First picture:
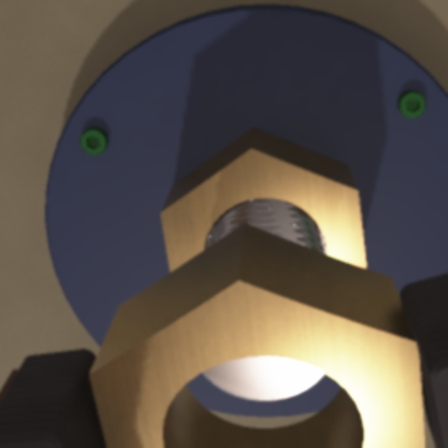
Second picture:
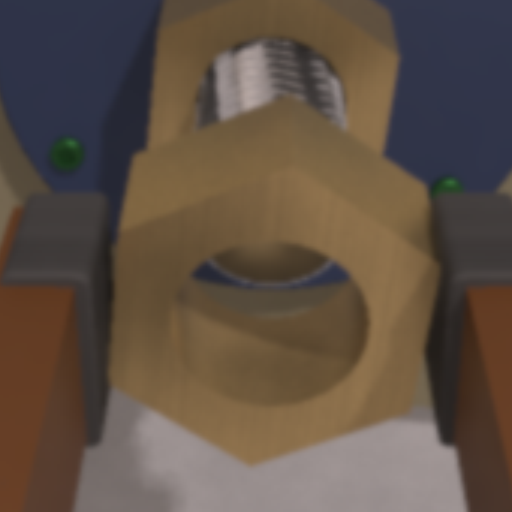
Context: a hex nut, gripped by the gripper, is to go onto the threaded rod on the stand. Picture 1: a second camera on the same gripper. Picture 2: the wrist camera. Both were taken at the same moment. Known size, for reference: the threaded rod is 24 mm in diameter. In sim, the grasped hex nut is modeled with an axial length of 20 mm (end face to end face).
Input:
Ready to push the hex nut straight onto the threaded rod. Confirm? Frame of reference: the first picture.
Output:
Yes. It's lined up and straight, so push it straight on.
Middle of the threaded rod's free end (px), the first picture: (264,341)
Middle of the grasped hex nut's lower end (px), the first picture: (264,361)
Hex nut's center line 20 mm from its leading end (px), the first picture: (263,438)
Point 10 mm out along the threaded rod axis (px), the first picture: (263,373)
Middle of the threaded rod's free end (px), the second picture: (271,217)
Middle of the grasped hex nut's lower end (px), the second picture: (270,242)
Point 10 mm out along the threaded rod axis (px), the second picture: (271,254)
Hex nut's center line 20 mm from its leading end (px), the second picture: (270,325)
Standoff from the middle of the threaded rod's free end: 7 mm
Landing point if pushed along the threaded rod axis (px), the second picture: (270,218)
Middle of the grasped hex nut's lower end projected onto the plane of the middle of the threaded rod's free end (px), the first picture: (264,340)
